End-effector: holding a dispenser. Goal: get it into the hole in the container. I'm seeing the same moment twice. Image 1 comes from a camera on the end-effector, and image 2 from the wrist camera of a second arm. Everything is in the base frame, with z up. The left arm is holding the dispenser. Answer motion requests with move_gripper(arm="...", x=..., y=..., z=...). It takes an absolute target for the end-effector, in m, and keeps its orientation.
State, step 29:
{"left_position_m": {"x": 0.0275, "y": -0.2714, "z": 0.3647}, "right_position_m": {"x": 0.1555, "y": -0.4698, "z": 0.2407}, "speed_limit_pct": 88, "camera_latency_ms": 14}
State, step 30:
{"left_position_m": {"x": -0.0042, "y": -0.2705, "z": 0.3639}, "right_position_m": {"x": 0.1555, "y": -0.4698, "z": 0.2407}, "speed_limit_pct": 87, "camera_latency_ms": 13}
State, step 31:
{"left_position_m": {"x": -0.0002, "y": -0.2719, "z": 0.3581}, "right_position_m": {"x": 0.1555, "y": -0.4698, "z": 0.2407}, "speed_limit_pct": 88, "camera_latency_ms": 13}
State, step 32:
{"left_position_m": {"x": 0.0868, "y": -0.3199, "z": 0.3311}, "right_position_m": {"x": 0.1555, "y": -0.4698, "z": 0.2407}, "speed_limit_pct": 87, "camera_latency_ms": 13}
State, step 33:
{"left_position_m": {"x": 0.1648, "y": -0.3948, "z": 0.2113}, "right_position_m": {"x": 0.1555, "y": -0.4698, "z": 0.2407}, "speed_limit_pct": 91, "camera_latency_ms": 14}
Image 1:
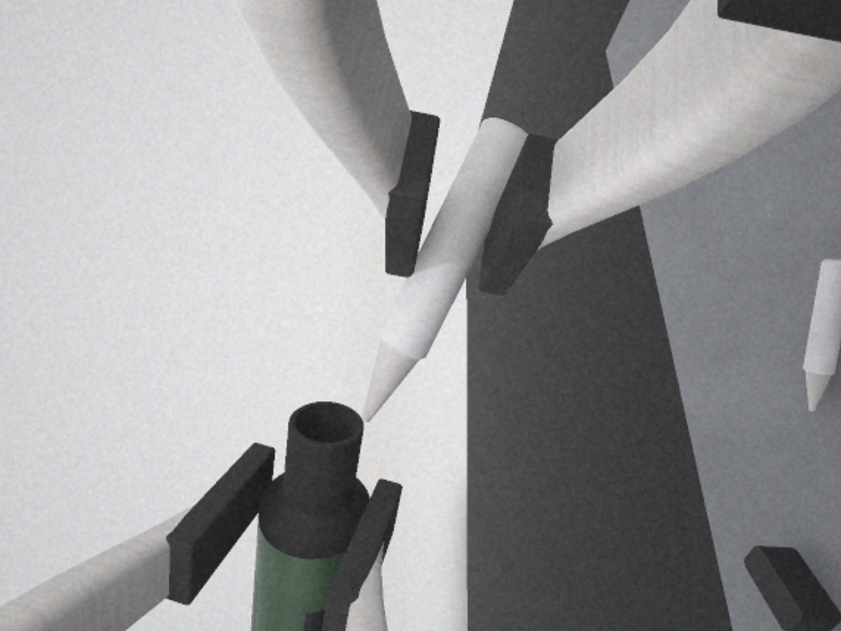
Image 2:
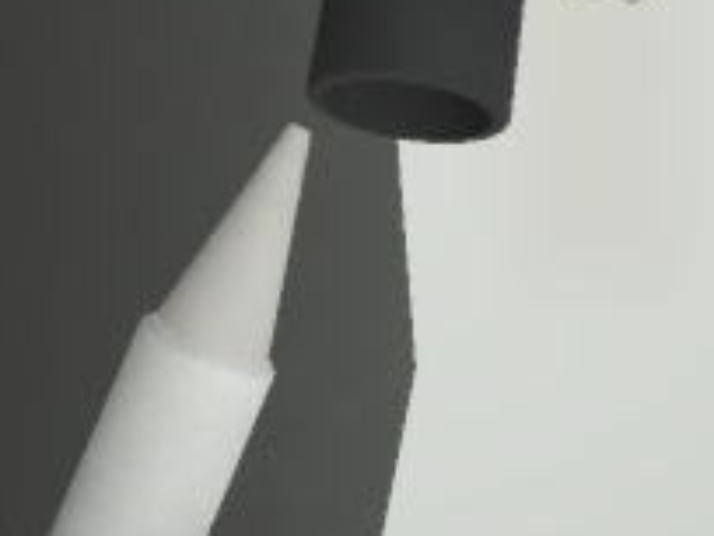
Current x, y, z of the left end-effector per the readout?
{"x": 0.1648, "y": -0.3948, "z": 0.2113}
